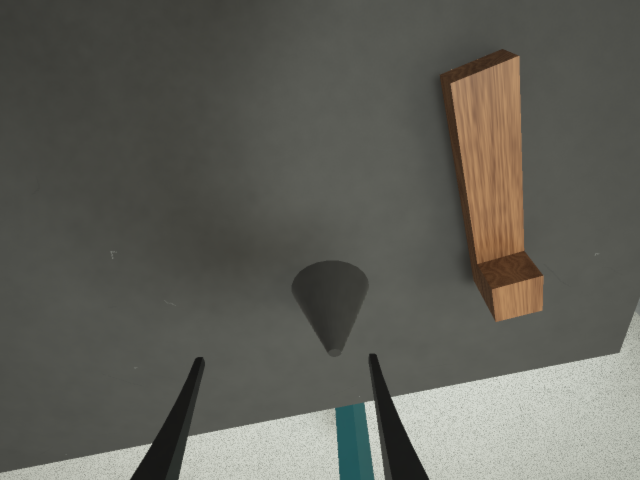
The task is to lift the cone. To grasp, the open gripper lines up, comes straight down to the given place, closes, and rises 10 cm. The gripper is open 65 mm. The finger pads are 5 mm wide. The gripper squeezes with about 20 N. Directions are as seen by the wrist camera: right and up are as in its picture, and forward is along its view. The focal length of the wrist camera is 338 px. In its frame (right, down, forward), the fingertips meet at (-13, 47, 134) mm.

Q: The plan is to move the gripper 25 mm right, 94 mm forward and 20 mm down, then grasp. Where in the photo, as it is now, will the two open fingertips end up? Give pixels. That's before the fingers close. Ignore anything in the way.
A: (288, 339) and (385, 338)

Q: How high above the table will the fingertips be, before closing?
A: 32 mm

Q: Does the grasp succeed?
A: No
